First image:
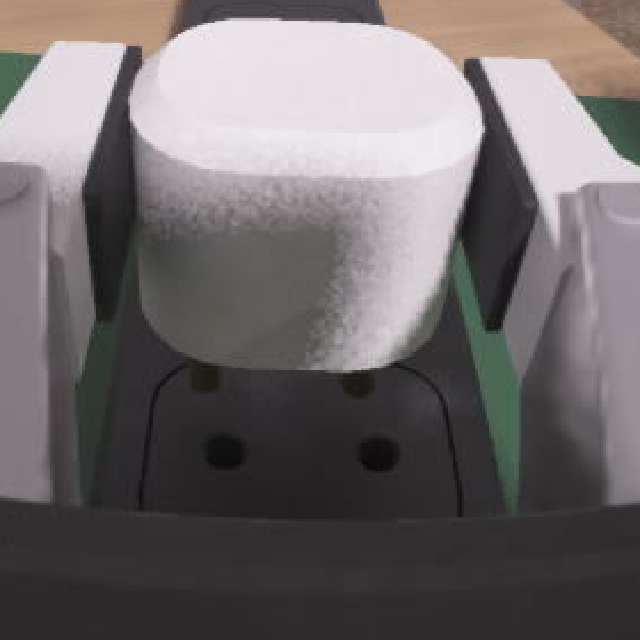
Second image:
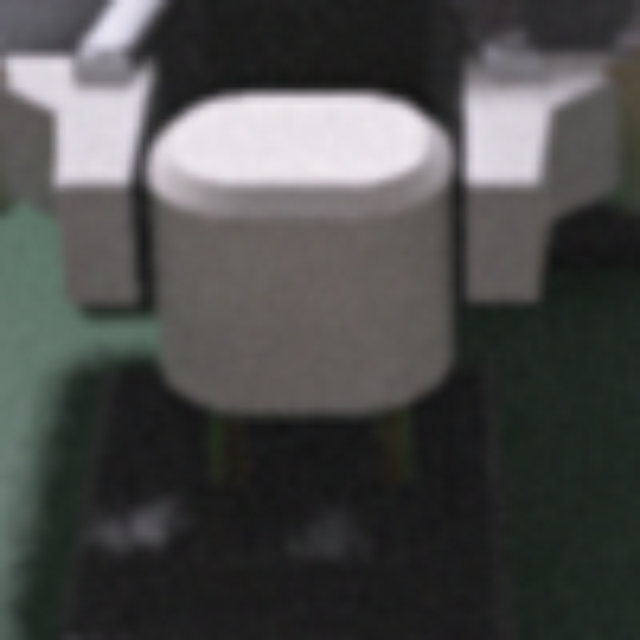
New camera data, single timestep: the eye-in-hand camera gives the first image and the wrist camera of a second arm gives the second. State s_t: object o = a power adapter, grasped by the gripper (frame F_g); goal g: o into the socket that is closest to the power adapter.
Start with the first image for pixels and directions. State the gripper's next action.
Shift the power adapter 4 mm right and 6 mm closer to the camera. Then slide it straight in.
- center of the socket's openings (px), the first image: [301, 453]
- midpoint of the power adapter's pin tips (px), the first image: [281, 385]
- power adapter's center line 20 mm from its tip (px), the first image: [292, 270]
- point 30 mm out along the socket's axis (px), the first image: [325, 282]
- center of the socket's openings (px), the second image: [291, 484]
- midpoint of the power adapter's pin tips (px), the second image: [311, 480]
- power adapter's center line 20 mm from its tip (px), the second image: [306, 334]
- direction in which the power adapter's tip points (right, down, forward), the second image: [-0.01, 0.87, 0.49]
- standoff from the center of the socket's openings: 5 mm
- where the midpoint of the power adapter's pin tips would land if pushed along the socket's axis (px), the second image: [313, 517]
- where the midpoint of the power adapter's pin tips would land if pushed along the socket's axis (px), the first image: [279, 410]
